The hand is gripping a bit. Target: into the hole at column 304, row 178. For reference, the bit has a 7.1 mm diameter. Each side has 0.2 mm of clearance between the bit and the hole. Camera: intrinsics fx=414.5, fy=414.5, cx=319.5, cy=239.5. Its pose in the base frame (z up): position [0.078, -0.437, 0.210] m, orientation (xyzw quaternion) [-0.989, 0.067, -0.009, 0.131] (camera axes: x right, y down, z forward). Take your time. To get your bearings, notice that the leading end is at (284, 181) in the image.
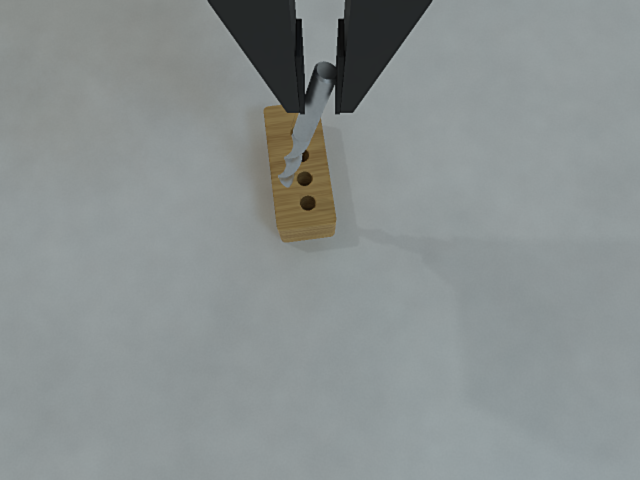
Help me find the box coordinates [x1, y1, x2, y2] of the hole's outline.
[296, 171, 312, 185]

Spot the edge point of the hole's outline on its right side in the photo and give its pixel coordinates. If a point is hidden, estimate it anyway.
(312, 177)

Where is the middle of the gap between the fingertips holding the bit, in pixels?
(320, 98)

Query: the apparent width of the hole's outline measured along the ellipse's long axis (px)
16

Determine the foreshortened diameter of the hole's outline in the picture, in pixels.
14

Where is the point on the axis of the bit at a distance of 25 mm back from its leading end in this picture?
(294, 156)

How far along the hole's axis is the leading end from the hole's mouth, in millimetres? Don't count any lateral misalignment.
15.1 mm

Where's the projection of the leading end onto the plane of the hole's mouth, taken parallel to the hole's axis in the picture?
(286, 193)

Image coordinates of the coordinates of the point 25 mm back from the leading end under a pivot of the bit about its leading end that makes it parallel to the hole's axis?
(279, 155)

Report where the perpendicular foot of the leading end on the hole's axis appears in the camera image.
(303, 164)

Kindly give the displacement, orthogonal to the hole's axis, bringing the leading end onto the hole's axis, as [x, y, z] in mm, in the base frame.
[9.4, 6.8, 0.0]

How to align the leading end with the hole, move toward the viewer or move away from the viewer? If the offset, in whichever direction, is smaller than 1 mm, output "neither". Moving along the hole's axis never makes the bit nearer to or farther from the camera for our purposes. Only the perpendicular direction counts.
Away

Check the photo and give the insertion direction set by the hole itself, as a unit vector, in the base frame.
[0.00, 0.00, -1.00]

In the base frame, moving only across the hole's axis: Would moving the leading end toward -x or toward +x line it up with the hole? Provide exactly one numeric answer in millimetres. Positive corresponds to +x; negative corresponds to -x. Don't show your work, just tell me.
9.4

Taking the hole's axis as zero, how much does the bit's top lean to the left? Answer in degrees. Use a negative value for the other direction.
-13

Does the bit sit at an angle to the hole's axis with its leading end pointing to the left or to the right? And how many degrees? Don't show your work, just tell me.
13 degrees left

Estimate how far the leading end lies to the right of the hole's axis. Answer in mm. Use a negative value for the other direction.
-9.5

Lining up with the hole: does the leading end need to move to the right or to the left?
Right

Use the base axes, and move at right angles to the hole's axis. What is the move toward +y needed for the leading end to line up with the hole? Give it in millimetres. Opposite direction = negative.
6.8
